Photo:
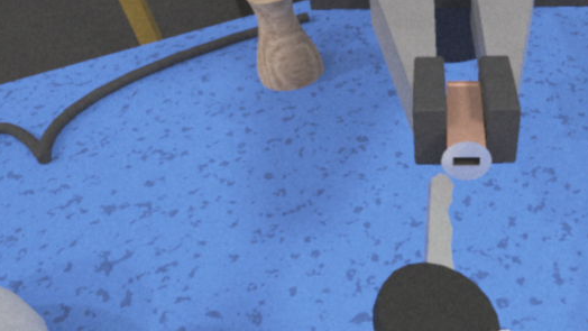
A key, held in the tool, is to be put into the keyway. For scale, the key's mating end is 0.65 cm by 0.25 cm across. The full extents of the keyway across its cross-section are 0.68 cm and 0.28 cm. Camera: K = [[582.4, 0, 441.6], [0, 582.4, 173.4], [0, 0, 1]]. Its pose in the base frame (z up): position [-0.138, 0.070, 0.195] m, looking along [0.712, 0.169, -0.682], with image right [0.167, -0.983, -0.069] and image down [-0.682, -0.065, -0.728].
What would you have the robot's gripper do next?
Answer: Roll the key 23 degrees counterclockwise, as seen from its back end. Shift the key 6 mm right and 3 mm towards the camera. Then guide it straight in.
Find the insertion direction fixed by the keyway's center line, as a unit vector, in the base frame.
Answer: [0.98, 0.17, -0.04]
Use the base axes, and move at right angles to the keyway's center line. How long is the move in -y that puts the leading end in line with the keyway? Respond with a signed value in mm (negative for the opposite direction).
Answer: 6
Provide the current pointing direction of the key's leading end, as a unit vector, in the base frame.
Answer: [0.99, 0.15, -0.05]
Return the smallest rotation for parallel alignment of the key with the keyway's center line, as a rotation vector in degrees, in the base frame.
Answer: [0, 0, 1]
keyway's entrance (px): (466, 161)
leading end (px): (442, 177)
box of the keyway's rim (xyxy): [452, 157, 480, 165]
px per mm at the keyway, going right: 4.0
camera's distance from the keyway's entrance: 14.6 cm
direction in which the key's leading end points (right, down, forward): [0.02, -0.65, 0.76]
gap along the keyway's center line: 3 mm
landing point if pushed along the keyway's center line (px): (442, 170)
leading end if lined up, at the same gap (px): (466, 168)
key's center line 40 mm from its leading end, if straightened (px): (442, 310)
